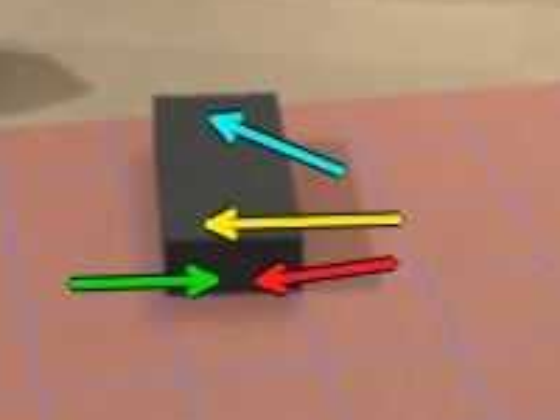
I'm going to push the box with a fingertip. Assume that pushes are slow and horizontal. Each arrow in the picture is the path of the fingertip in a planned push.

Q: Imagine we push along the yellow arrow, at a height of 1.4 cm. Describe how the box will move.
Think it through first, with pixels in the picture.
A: The push goes from (398, 218) to (210, 224).
In the picture, it goes mostly left.
The center of mass is at (223, 189). Projected to the push's height, it's at (223, 178).
The push's line passes below the center of mass.
Pushing left, below the center of mass, turns it clockwise.
Answer: It slides, and turns clockwise by about 35° (seen from above).
